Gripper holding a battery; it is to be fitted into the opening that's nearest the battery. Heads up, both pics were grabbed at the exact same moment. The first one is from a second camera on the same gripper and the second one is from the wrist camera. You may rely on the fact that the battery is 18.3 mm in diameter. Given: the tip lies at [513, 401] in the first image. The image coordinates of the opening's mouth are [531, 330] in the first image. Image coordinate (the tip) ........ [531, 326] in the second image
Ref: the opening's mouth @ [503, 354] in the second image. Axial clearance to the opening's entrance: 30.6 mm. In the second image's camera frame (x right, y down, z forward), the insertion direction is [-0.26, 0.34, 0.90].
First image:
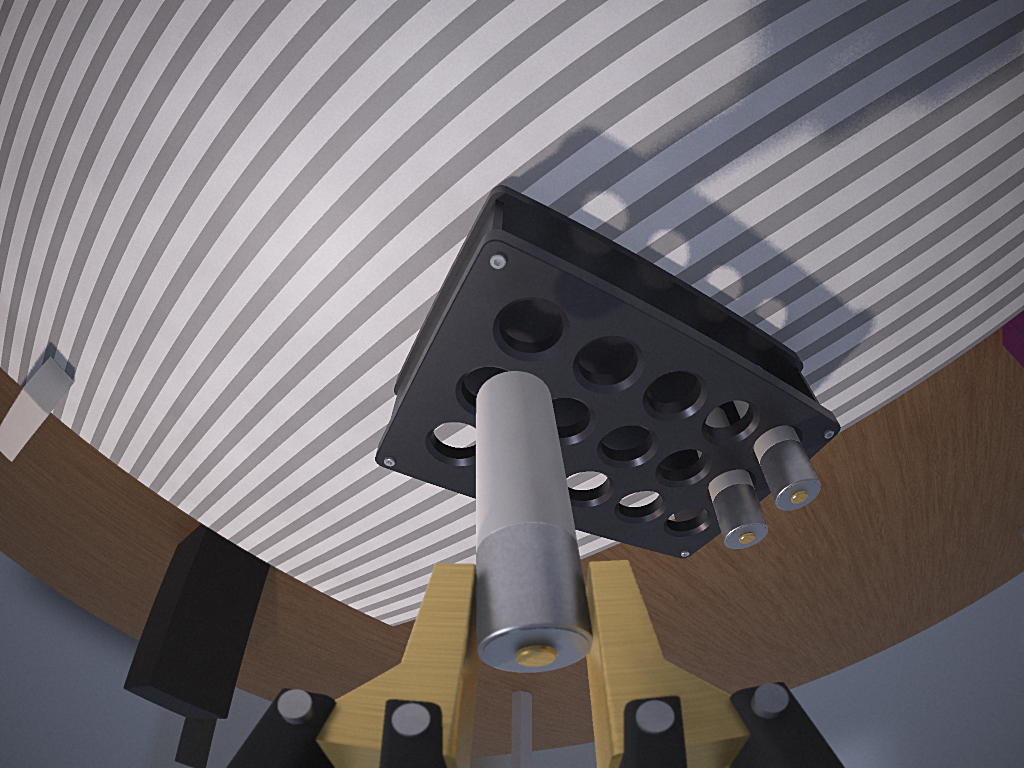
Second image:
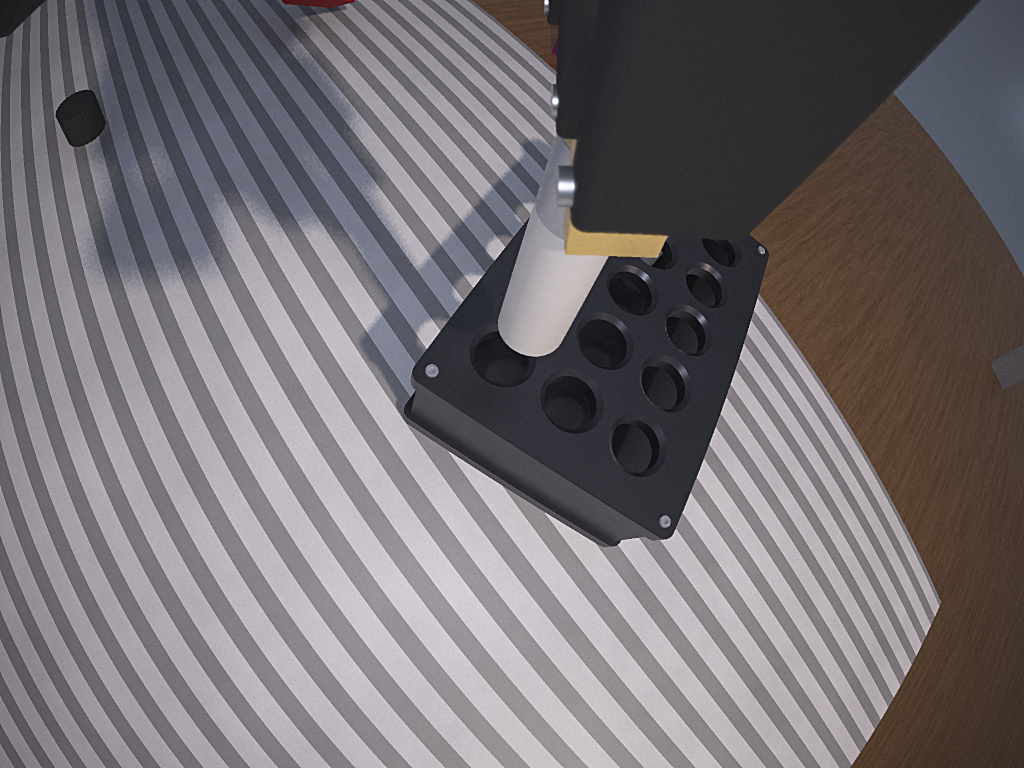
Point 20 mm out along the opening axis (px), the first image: [532, 373]
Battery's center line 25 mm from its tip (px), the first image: [520, 474]
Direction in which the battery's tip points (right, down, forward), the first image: [-0.05, -0.57, 0.82]
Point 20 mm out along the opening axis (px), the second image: [520, 328]
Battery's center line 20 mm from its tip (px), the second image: [549, 284]
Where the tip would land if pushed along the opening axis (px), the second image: [503, 368]
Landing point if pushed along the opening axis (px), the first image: [514, 331]
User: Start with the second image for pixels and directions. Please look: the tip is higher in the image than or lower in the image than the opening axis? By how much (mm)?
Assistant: 4.8 mm lower
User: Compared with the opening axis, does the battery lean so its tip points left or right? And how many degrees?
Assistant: 5 degrees right
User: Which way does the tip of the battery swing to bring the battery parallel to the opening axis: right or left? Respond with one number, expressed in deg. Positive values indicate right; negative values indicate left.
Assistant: -5
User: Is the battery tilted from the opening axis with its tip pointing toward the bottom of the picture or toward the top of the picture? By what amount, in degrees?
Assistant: 4 degrees down
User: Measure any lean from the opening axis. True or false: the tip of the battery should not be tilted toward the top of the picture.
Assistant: False
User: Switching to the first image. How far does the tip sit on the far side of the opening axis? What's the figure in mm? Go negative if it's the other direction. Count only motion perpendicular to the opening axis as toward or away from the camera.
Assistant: 0.1
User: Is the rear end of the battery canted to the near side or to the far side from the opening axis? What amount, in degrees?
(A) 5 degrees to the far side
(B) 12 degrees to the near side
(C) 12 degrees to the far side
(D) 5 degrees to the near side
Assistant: D
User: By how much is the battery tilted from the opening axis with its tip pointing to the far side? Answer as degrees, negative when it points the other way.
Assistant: 5
